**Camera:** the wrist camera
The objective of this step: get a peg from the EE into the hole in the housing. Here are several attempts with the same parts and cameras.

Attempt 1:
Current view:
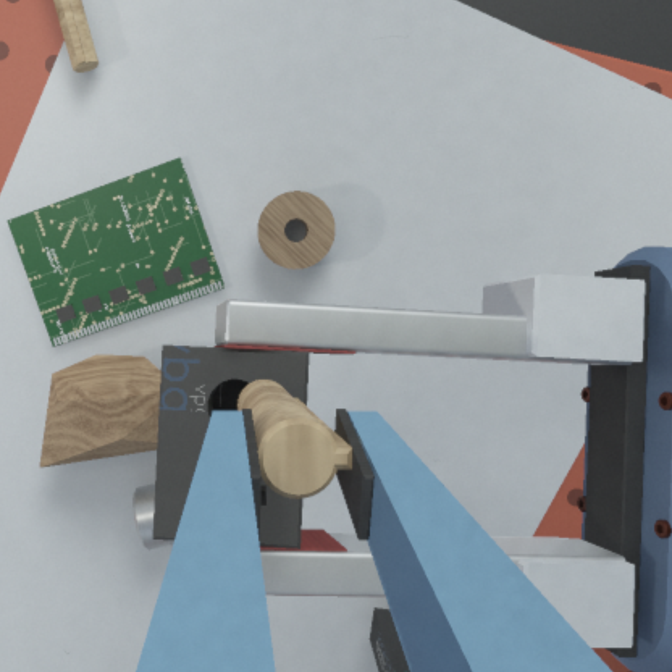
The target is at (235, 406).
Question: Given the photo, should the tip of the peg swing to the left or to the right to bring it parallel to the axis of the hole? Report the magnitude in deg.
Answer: 4 degrees right

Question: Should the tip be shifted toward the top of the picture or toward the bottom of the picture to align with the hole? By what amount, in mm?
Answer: 1.1 mm down

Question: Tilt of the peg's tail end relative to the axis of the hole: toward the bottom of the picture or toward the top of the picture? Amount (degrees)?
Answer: 4 degrees down
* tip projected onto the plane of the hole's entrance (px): (263, 402)
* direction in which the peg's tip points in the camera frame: [0.00, -0.04, 1.00]

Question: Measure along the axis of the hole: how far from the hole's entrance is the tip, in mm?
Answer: Can't tell exactly when looking along the axis: roughly 1 to 22 mm. A side view would settle it.

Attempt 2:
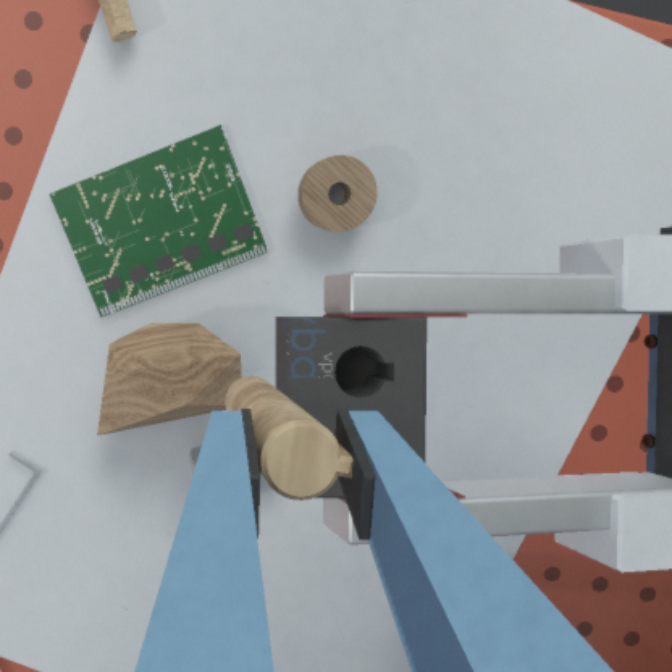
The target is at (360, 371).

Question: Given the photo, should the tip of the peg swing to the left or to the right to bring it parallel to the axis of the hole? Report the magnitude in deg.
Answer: 3 degrees right

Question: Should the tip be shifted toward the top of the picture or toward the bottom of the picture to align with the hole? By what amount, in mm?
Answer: 5.3 mm up

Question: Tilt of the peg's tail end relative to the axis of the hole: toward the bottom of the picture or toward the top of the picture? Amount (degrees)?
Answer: 1 degree down
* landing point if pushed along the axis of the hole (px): (245, 390)
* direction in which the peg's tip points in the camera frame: [-0.05, -0.06, 1.00]

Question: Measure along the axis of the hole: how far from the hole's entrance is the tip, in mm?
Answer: Can't tell exactly when looking along the axis: roughly 15 to 37 mm. A side view would settle it.

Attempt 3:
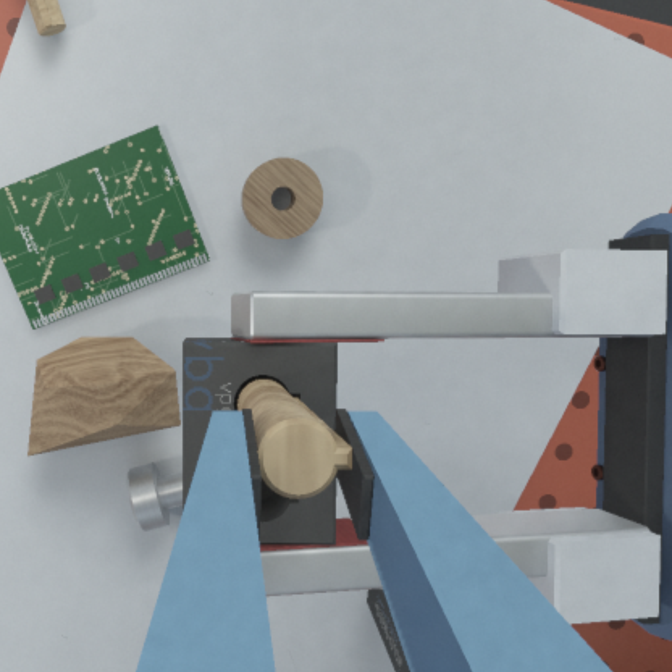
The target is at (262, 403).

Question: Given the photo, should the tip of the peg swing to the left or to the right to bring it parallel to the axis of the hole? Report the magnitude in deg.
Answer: 0 degrees

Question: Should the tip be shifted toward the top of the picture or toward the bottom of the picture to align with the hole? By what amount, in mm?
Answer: 0.0 mm

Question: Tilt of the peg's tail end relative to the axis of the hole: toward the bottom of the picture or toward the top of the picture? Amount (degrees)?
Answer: 0 degrees
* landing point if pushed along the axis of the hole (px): (262, 403)
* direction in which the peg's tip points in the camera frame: [0.00, -0.04, 1.00]

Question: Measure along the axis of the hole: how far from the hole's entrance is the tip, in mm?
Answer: Can't tell exactly when looking along the axis: roughly 0 to 13 mm. A side view would settle it.

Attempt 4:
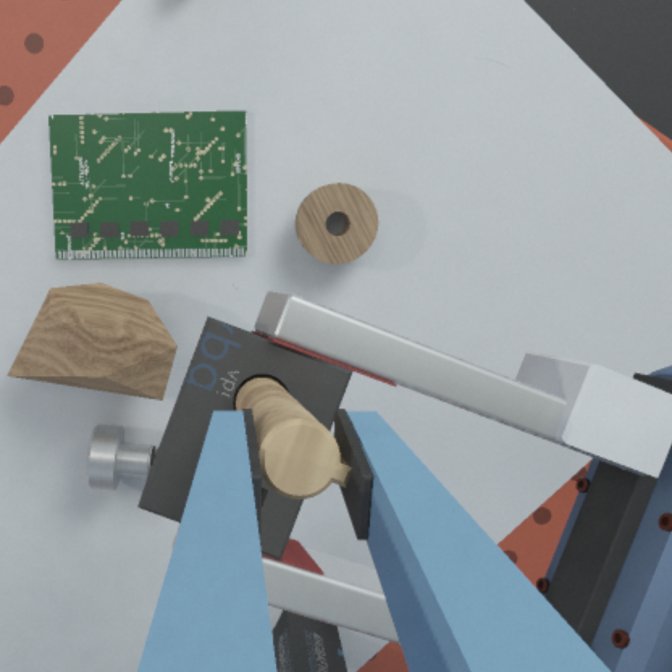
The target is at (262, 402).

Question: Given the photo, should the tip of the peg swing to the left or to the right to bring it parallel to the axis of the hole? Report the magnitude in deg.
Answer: 1 degree right

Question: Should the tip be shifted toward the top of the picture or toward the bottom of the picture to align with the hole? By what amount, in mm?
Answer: 0.1 mm down

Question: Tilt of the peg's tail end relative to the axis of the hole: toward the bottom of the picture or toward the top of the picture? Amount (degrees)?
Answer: 0 degrees
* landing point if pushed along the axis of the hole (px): (260, 402)
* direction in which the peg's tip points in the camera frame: [-0.01, -0.05, 1.00]

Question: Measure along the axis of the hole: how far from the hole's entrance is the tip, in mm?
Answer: Can't tell exactly when looking along the axis: roughly 0 to 13 mm. A side view would settle it.

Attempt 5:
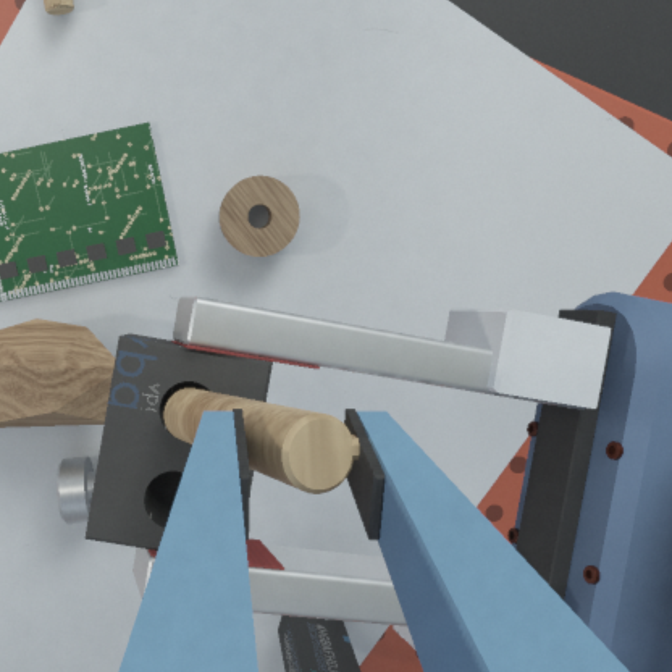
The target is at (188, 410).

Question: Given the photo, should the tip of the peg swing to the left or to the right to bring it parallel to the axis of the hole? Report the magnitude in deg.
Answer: 17 degrees right

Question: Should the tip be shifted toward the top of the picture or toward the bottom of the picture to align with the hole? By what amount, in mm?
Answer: 0.5 mm up

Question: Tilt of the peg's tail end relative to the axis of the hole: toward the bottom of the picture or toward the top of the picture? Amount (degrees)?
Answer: 1 degree up
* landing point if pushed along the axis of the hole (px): (188, 412)
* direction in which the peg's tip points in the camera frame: [-0.32, 0.00, 0.95]

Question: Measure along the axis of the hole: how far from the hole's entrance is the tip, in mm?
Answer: Can't tell exactly when looking along the axis: roughly 0 to 14 mm. A side view would settle it.

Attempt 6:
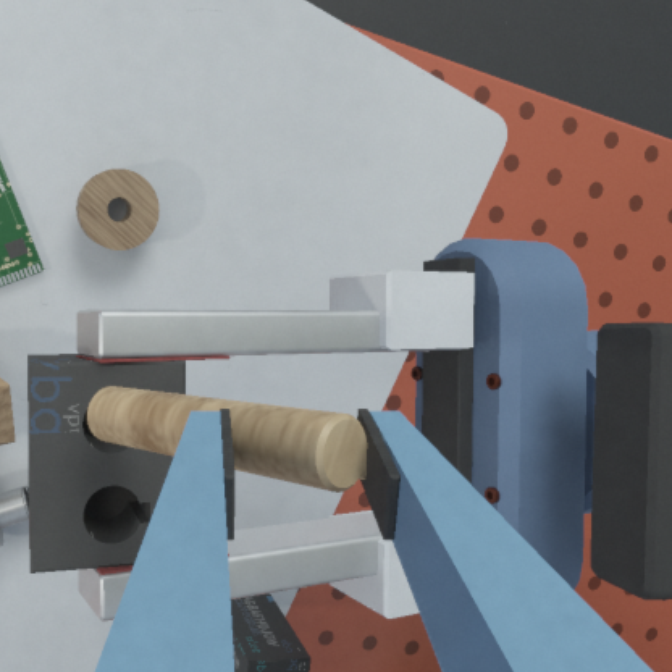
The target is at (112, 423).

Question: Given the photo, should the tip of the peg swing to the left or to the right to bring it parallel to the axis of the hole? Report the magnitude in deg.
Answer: 27 degrees right

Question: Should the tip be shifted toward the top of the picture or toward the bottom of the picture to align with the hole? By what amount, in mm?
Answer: 4.0 mm down

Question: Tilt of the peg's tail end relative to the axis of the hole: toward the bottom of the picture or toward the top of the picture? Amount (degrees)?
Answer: 0 degrees
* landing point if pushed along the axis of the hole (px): (104, 407)
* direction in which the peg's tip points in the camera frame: [-0.65, -0.02, 0.76]

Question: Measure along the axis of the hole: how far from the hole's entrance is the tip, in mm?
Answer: Can't tell exactly when looking along the axis: roughly 3 to 22 mm. A side view would settle it.

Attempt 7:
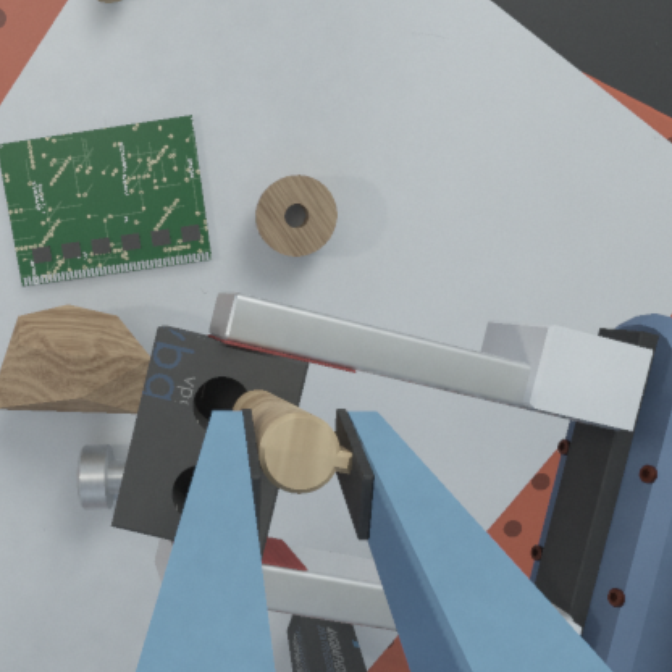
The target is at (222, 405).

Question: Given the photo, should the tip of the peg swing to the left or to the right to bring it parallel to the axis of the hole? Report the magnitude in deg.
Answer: 1 degree right

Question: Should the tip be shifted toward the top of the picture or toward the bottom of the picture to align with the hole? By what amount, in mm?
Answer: 2.4 mm up

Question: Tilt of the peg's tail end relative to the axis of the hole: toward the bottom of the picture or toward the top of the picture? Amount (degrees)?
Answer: 3 degrees up
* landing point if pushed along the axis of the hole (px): (257, 415)
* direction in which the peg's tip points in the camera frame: [-0.02, 0.01, 1.00]

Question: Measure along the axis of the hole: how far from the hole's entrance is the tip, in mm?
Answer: Can't tell exactly when looking along the axis: roughly 0 to 11 mm. A side view would settle it.

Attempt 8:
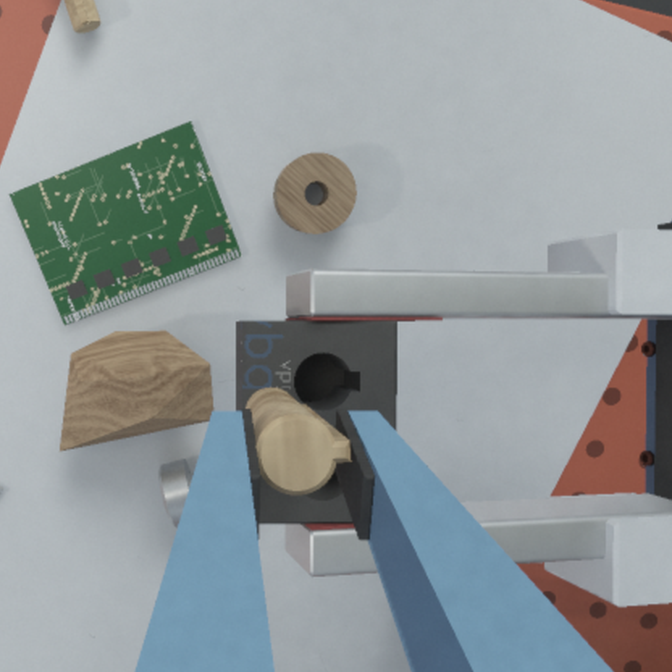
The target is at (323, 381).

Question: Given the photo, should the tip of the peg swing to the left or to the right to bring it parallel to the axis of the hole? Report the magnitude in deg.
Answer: 2 degrees left

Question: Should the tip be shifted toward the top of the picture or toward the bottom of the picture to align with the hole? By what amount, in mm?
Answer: 7.5 mm up

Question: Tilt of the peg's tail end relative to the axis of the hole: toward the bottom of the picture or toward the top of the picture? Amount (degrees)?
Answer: 1 degree up
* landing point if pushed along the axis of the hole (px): (270, 411)
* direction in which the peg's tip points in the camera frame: [0.03, 0.00, 1.00]

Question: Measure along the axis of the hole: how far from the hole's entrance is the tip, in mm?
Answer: Can't tell exactly when looking along the axis: roughly 0 to 13 mm. A side view would settle it.
